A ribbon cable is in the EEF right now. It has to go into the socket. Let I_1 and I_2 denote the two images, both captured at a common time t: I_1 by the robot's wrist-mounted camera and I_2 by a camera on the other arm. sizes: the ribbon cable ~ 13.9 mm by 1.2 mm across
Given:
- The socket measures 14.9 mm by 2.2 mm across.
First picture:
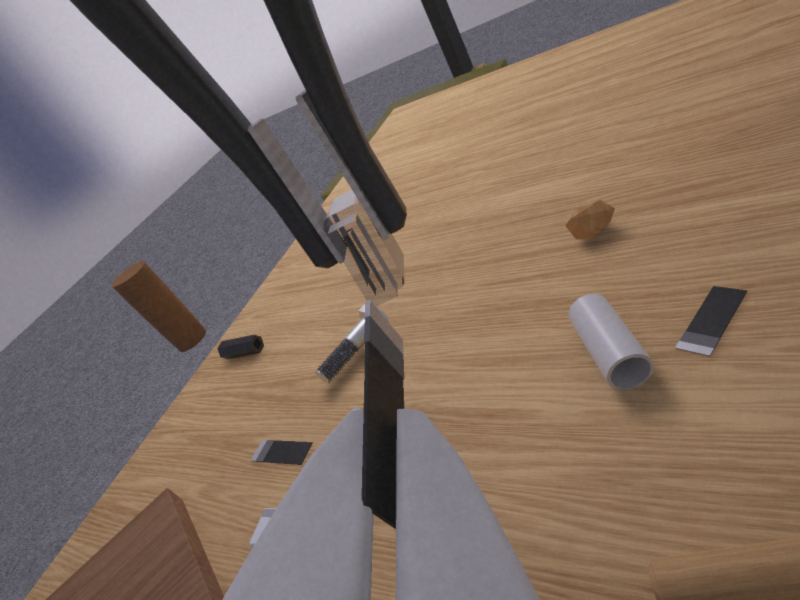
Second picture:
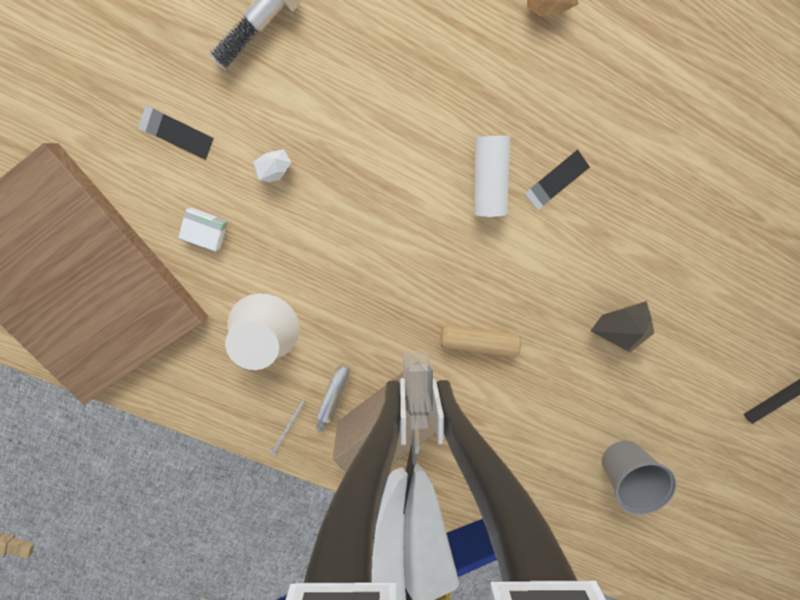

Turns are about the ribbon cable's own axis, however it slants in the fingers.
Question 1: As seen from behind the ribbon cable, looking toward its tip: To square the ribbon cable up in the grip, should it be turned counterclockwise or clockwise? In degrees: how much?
Clockwise, 27°
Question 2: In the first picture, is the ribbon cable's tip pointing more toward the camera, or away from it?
Away
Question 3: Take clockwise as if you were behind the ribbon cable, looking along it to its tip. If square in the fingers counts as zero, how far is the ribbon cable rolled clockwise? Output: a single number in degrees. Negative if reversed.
-27
